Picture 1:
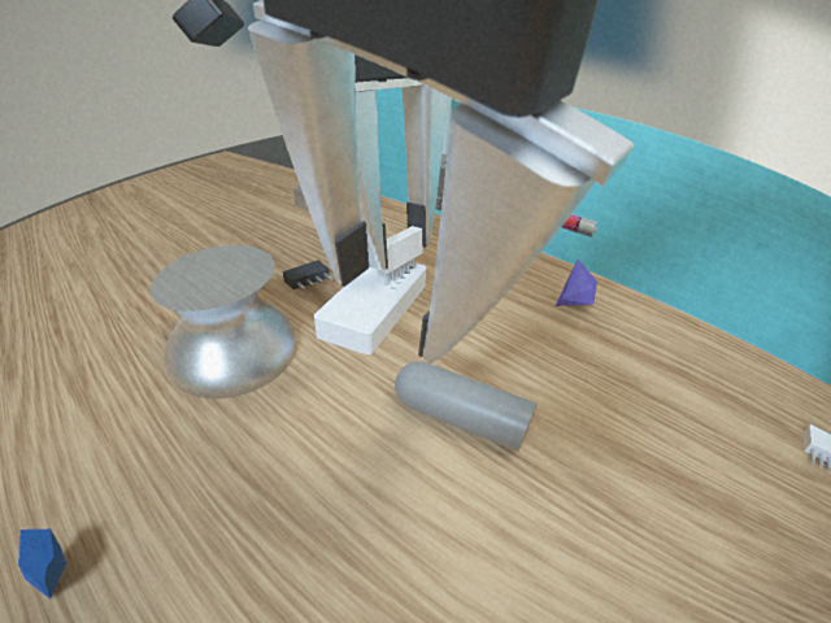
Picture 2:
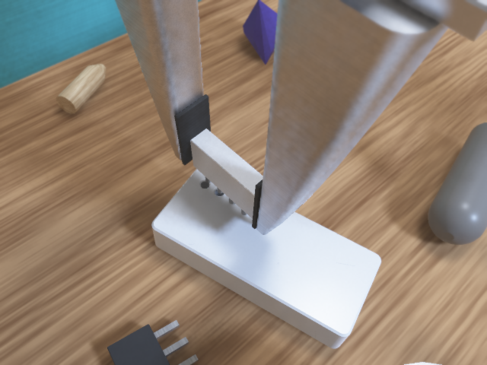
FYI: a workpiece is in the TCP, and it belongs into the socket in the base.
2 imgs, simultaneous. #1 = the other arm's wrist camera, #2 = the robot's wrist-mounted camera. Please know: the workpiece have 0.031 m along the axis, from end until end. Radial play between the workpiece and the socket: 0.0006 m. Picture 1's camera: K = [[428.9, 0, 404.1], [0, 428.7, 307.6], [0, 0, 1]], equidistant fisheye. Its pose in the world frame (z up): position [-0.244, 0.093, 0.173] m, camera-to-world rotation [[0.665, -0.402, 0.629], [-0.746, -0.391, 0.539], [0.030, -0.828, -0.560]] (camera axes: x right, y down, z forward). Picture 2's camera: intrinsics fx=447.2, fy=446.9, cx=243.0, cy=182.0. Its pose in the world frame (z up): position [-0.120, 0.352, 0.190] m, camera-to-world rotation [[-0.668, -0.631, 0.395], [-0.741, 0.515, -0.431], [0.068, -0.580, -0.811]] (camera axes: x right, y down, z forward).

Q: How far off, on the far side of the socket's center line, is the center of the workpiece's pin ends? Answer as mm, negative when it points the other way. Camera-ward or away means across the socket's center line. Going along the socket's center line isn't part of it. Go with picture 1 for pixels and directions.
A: 0.7
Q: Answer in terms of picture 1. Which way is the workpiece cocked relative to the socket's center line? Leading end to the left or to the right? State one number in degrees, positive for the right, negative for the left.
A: 4
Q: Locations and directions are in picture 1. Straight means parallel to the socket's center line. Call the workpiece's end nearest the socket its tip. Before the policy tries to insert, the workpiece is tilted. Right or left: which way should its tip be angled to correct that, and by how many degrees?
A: Left, 4 degrees
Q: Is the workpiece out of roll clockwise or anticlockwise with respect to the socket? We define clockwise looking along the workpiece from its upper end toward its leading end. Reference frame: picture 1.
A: Clockwise
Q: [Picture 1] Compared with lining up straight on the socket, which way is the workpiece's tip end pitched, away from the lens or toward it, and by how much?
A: Toward the lens, 2°
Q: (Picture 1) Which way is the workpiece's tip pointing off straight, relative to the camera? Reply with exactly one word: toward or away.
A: toward
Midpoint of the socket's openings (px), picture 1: (402, 277)
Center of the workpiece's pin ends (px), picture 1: (401, 276)
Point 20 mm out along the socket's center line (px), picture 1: (403, 252)
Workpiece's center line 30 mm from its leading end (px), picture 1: (399, 237)
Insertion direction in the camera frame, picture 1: [-0.03, 0.83, 0.56]
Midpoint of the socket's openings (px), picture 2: (234, 199)
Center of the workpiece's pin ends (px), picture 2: (232, 201)
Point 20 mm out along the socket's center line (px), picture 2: (236, 173)
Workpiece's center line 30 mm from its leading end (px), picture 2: (232, 164)
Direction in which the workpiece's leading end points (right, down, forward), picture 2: [-0.02, 0.53, 0.85]
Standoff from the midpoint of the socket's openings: 0.5 mm
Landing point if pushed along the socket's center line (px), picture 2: (232, 201)
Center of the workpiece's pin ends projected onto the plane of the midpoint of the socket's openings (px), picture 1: (401, 276)
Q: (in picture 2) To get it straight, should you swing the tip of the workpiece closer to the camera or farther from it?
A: closer
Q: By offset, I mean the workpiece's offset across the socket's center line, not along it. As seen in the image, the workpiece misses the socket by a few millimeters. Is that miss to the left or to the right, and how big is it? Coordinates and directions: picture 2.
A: To the left, 0.8 mm
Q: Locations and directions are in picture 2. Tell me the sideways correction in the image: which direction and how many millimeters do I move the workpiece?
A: Right, 0.8 mm
